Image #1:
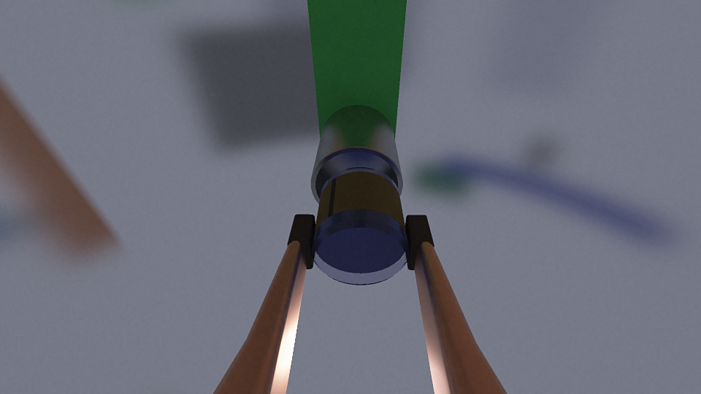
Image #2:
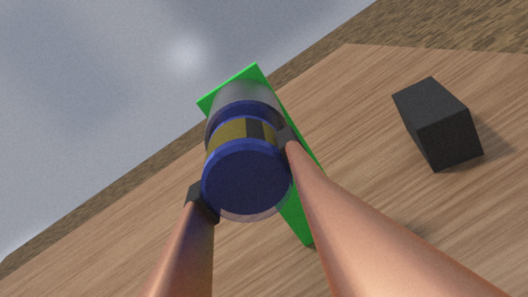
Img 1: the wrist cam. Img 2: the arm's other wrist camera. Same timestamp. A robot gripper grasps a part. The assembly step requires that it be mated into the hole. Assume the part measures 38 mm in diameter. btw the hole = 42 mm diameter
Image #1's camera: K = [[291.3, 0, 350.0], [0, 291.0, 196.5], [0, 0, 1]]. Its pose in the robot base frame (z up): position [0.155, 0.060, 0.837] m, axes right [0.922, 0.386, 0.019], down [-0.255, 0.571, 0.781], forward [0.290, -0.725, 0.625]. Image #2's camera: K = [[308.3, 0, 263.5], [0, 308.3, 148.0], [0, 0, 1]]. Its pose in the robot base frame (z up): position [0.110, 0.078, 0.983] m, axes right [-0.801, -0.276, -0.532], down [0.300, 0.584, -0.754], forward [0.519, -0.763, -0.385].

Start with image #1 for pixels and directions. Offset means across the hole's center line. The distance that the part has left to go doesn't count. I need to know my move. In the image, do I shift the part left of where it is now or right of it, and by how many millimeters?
Left of it, 2 mm
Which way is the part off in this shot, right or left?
It's off to the right.
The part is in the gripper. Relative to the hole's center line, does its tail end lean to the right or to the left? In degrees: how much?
0°
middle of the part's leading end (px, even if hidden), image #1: [359, 197]
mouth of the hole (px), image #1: [356, 187]
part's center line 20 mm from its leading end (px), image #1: [360, 226]
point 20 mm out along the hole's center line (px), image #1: [356, 214]
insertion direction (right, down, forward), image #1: [0.03, -0.62, 0.78]
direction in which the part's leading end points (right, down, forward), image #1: [0.02, -0.62, 0.78]
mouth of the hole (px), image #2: [247, 141]
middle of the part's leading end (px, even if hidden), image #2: [245, 149]
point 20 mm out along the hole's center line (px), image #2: [249, 157]
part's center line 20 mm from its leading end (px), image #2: [246, 167]
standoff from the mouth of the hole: 8 mm
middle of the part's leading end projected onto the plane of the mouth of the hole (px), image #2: [245, 142]
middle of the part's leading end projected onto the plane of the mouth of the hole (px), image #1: [359, 187]
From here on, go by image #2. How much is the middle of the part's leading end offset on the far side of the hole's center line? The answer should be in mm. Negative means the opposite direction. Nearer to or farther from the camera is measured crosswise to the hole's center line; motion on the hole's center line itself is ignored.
1
